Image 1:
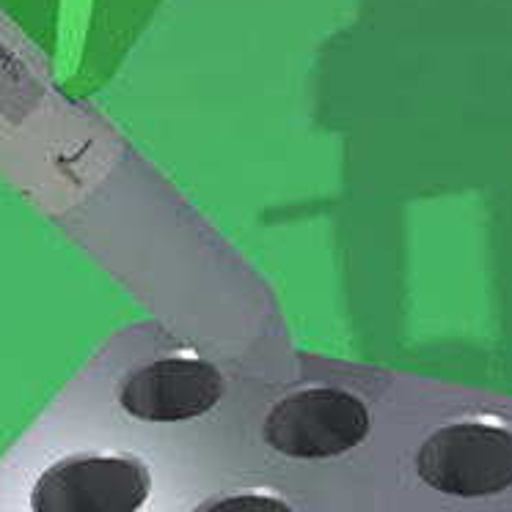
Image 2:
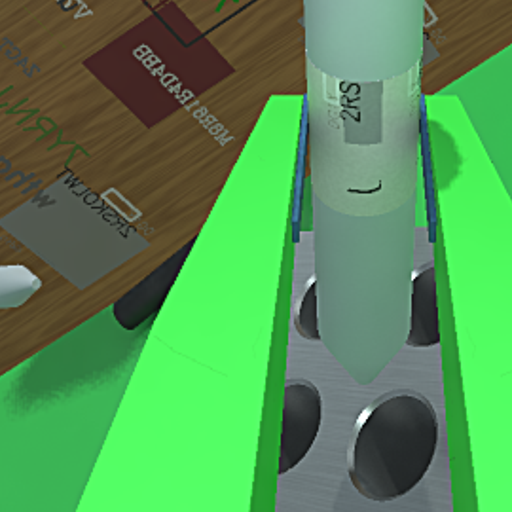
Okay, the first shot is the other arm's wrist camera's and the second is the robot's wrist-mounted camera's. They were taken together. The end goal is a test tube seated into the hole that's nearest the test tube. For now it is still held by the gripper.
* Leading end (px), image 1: [291, 376]
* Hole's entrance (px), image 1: [317, 418]
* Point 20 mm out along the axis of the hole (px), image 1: [307, 343]
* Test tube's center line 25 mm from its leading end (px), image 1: [208, 295]
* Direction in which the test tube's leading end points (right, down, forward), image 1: [0.57, 0.58, 0.57]
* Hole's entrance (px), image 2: [391, 442]
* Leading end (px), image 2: [364, 374]
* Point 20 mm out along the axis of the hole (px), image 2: [343, 399]
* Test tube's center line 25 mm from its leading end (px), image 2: [364, 298]
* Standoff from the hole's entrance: 17 mm
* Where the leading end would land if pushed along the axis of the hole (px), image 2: [402, 410]
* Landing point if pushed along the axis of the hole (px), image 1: [300, 439]
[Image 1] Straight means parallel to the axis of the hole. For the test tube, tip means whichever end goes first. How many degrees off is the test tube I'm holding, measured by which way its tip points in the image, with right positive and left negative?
32°
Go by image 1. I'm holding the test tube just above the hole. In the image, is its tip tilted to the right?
Yes
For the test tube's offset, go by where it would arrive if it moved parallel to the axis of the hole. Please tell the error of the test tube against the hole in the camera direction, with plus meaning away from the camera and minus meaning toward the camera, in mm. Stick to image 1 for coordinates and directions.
-6 mm
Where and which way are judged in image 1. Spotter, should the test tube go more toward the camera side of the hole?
No
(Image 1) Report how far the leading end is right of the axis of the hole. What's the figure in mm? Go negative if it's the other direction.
-4
